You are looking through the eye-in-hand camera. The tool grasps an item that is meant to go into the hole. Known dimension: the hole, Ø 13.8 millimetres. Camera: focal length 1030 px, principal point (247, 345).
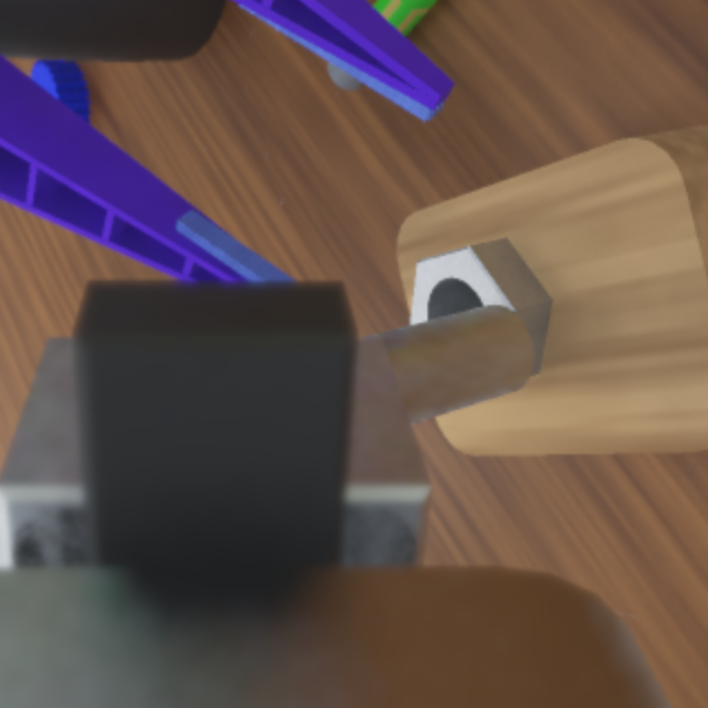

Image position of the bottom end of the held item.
(500, 348)

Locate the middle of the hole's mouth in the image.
(456, 321)

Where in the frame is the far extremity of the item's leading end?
(471, 356)

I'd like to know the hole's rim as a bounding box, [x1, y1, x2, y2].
[427, 277, 489, 365]

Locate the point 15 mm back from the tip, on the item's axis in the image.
(419, 371)

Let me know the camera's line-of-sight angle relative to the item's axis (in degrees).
48°

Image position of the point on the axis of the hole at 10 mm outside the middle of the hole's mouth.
(406, 335)

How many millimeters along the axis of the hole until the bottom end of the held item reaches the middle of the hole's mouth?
2.4 mm

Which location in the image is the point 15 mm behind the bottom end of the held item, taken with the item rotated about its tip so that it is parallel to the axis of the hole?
(420, 372)

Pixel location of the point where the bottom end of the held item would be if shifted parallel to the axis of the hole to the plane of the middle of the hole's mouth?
(512, 345)

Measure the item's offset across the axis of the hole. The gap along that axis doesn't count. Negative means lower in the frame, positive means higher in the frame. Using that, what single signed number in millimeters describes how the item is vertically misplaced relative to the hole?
-5.6 mm

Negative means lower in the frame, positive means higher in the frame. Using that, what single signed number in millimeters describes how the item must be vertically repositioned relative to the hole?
+5.6 mm

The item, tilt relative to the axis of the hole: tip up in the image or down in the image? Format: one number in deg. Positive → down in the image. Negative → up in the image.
0

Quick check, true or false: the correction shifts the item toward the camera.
False

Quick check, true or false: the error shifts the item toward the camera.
True

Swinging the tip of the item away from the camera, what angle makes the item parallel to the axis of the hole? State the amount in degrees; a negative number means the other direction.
0
